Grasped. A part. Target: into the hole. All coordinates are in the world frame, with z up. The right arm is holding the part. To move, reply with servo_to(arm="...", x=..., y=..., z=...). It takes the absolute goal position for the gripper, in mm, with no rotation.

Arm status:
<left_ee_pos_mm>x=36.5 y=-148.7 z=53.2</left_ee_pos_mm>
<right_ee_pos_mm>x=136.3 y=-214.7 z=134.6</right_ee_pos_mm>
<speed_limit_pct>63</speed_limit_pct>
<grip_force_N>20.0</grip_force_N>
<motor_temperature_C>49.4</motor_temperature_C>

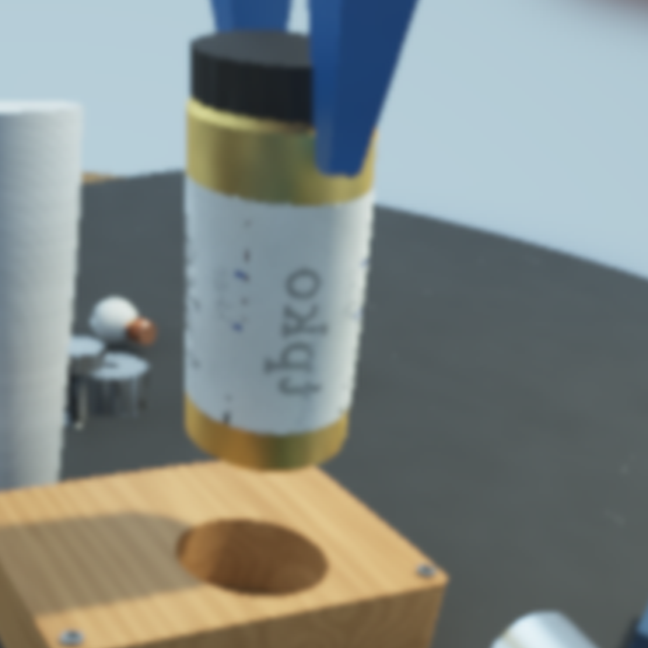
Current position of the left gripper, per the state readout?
x=36.5 y=-148.7 z=53.2
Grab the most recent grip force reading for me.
20.0 N
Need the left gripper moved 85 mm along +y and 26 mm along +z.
servo_to(arm="left", x=36.5, y=-63.7, z=79.2)
